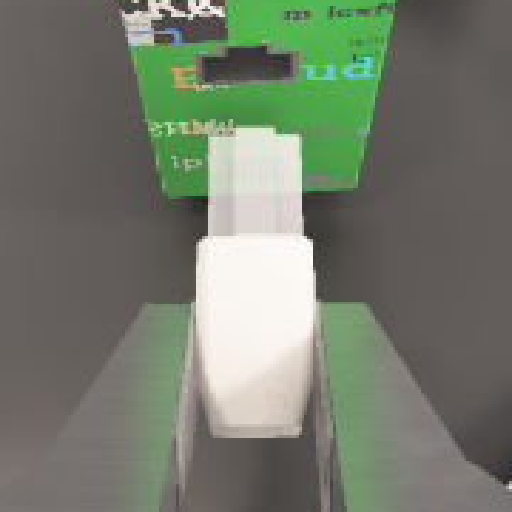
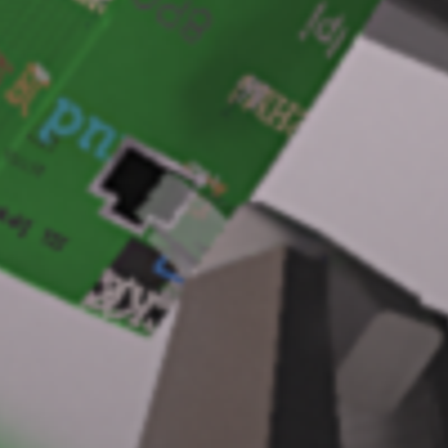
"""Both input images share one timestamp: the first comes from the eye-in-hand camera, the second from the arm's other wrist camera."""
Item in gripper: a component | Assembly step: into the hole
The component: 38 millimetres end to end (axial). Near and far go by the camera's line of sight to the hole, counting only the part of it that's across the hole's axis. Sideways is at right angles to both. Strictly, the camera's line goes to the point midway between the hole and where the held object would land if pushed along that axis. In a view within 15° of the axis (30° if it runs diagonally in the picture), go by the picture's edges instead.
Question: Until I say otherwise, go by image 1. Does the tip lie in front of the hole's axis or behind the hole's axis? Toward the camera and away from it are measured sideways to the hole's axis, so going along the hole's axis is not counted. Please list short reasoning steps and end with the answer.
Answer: Image 1: tip at (255, 144), hole at (247, 67)
Image 2: tip at (187, 209), hole at (148, 185)
Let g be the gap along the axis, d the offset away from image 1's camera, and s the offset to the right in image 1
s ≈ 0.6 mm
In image 1 it looks 10.1 mm out along the axis: 0.87 g + 0.5 d = 10.1
In image 2 it looks 1.1 mm across the axis (right is positive): 0.97 d - 0.24 s = 1.1
Solving: g = 10.9 mm, d = 1.3 mm
So: behind
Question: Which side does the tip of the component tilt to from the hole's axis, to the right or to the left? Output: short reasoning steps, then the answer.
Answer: Tip at (255, 144)
30 mm back along its center line: (255, 369)
If it were straight, that would be at (266, 369)
The difference has a component of 10.6 px to the left
At about 8.38 px/mm, that's 10.6 / 8.38 = 1.3 mm
Its back end leans asin(1.3 / 30) = 2° that way, so its tip points to the right
So: right
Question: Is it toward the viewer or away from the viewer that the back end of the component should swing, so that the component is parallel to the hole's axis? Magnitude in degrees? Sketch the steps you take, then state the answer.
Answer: If it were straight, the component would be seen about 65° from end-on
It's seen about 65° from end-on
Its back end leans 65 - 65 = 0°
So: 0°
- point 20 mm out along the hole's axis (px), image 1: (253, 205)
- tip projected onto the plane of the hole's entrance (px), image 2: (151, 175)
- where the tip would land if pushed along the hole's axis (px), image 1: (251, 72)
